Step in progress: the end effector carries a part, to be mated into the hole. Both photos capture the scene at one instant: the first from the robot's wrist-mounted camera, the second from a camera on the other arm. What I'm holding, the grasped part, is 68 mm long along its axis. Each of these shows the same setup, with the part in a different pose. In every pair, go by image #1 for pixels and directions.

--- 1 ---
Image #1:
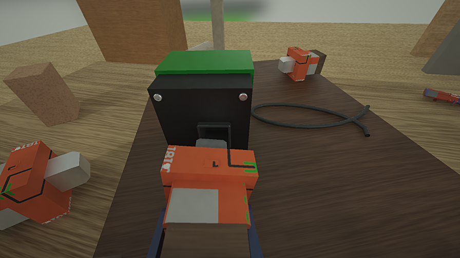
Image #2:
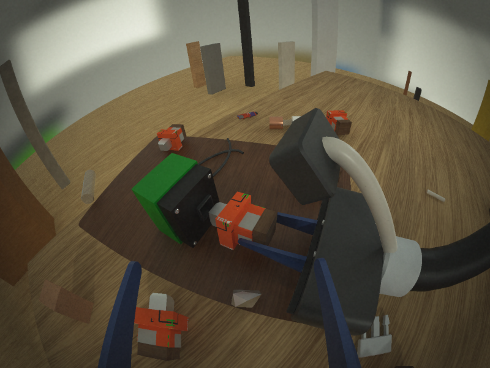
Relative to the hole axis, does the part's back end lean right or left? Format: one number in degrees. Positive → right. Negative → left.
4
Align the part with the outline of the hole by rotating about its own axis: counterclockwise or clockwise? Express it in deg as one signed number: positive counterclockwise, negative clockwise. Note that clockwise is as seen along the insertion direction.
9
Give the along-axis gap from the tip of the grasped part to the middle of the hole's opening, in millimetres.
10

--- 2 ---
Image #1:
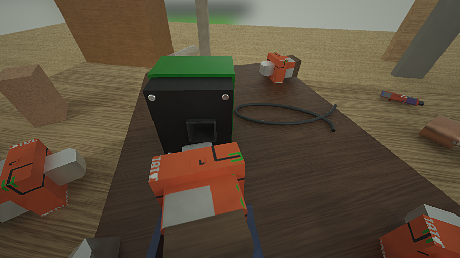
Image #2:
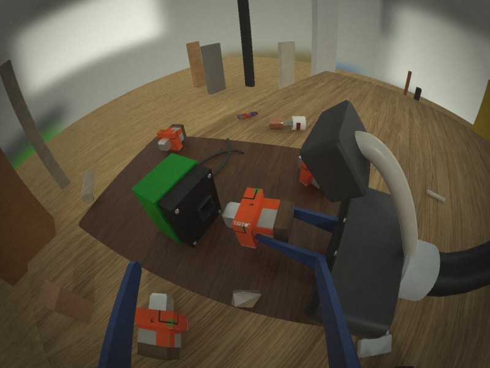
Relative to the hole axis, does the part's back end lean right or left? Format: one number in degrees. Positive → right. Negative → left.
10
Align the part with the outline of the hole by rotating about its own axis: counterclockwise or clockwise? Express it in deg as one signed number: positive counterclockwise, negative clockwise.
-2
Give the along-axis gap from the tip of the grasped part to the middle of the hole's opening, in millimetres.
27

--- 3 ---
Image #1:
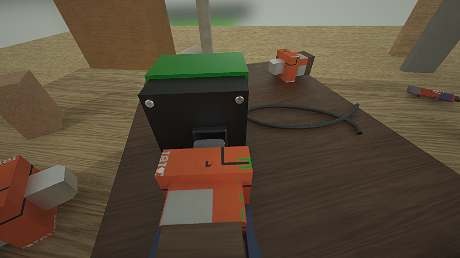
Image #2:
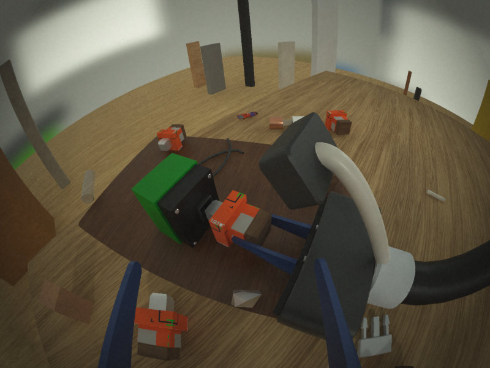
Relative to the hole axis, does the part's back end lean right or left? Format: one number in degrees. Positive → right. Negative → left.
0
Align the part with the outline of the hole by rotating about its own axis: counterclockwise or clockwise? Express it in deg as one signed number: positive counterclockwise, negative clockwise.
0
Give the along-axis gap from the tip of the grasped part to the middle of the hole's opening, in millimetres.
4

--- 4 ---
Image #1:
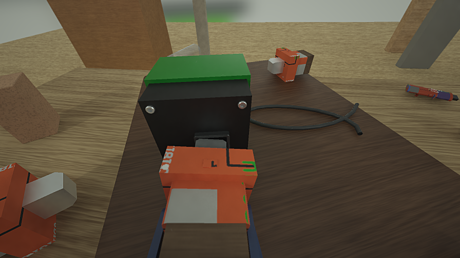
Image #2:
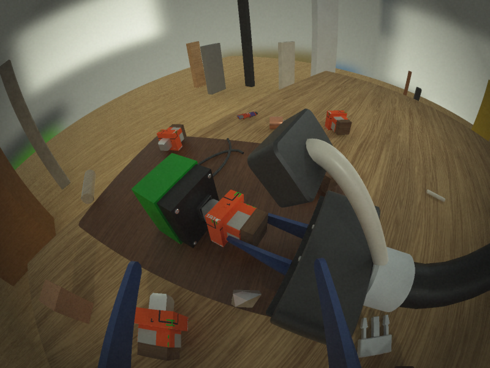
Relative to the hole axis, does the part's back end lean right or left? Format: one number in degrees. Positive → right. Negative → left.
-1
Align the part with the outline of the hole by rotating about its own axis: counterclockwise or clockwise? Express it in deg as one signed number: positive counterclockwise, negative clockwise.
7
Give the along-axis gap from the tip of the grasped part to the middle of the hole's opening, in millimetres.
0

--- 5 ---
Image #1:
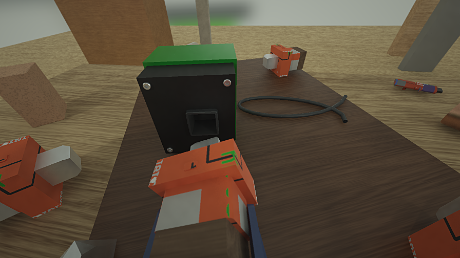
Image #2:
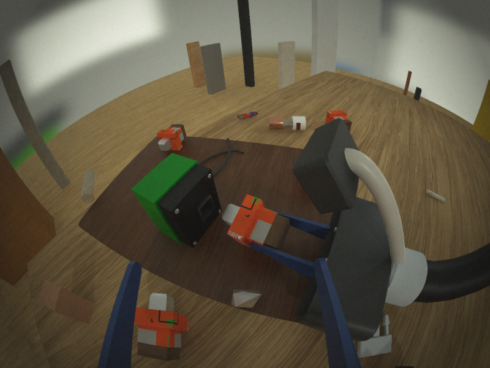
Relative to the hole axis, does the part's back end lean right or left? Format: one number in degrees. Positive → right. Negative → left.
0
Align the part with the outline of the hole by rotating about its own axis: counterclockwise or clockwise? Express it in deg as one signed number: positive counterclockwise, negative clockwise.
-19
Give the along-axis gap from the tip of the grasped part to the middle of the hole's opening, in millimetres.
22
